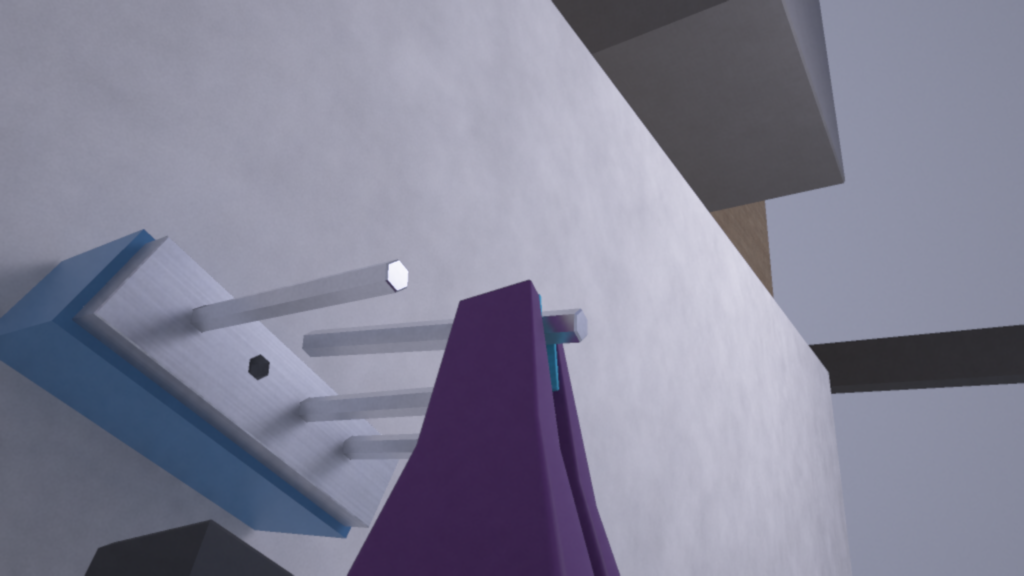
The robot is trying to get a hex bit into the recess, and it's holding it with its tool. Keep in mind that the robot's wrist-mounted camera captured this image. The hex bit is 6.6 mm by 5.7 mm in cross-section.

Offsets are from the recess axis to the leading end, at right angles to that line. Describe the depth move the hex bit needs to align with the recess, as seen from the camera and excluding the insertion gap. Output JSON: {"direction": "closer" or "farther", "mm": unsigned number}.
{"direction": "closer", "mm": 2}
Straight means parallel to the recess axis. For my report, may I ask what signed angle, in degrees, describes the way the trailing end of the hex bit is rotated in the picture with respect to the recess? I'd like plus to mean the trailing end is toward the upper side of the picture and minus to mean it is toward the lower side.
-4°
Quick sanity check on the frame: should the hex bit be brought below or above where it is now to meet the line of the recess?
Below
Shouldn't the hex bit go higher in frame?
No
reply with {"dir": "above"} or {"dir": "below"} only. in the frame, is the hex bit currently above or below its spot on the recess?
{"dir": "above"}
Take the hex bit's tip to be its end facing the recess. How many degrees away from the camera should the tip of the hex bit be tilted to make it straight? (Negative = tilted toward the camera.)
4°
